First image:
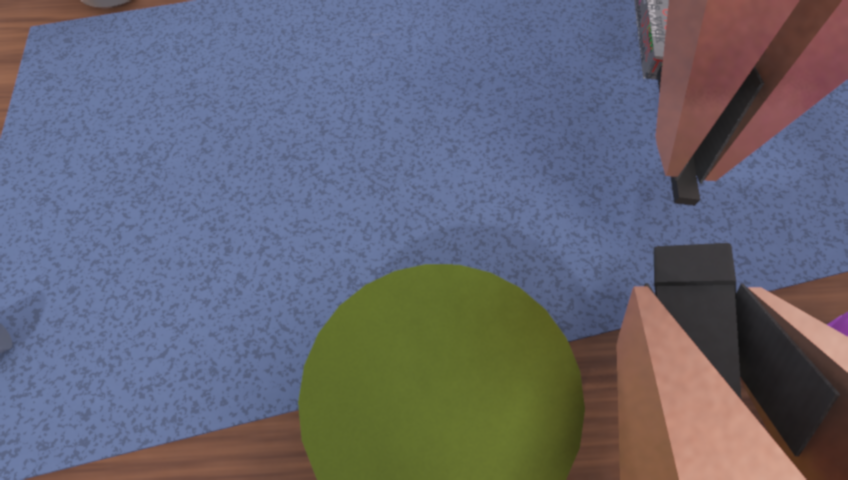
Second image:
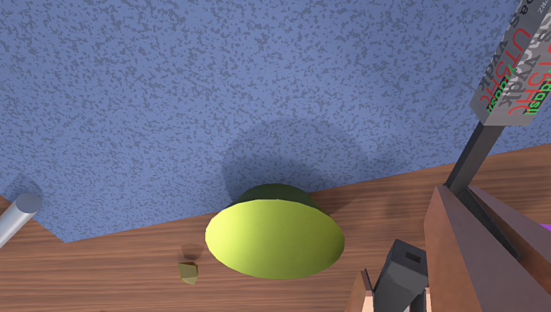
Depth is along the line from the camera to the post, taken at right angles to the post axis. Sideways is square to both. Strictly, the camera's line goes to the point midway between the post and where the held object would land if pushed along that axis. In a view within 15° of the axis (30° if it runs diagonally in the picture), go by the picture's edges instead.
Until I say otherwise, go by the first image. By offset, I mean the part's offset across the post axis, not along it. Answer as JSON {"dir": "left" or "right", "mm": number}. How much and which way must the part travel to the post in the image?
{"dir": "right", "mm": 0.8}
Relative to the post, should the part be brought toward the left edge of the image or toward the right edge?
It should be brought toward the right edge.
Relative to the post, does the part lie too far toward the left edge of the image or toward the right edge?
It lies too far toward the left edge.
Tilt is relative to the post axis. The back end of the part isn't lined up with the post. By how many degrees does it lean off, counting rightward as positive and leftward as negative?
-3°
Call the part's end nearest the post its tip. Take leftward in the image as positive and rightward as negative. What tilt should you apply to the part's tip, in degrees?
3°
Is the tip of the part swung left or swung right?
It's swung right.
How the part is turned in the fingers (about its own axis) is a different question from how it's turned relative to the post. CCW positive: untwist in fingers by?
-24°
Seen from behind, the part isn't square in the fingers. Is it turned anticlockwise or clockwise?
anticlockwise
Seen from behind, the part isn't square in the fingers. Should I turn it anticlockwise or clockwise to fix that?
clockwise
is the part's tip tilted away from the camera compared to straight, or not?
yes
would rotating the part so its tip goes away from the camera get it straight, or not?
no
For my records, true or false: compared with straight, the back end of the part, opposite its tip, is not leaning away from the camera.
True
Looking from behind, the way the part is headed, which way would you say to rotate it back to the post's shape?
Clockwise.
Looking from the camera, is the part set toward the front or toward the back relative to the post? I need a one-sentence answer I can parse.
It is set toward the front.
